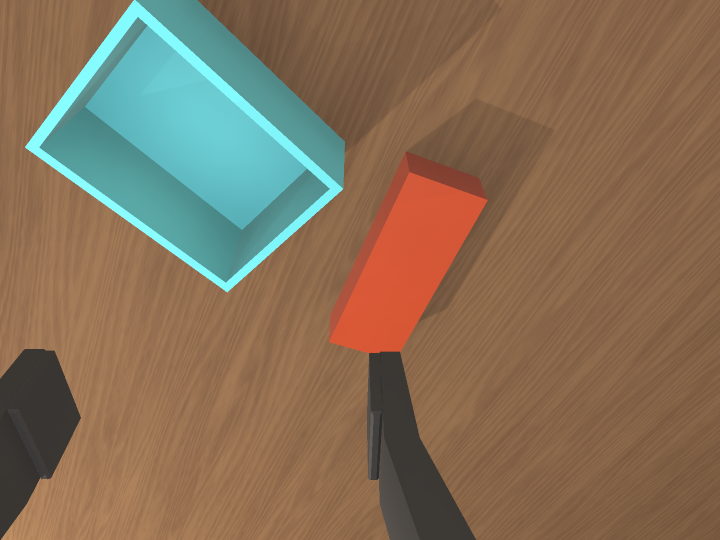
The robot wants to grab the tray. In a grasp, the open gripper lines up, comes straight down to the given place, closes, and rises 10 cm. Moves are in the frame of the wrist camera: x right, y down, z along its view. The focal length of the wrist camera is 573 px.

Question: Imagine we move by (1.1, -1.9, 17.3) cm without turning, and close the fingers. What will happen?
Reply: The fingers miss it, and close on air.

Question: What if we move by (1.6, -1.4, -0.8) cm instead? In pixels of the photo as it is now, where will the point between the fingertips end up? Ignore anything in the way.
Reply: (291, 320)

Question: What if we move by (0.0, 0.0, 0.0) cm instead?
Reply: (220, 387)
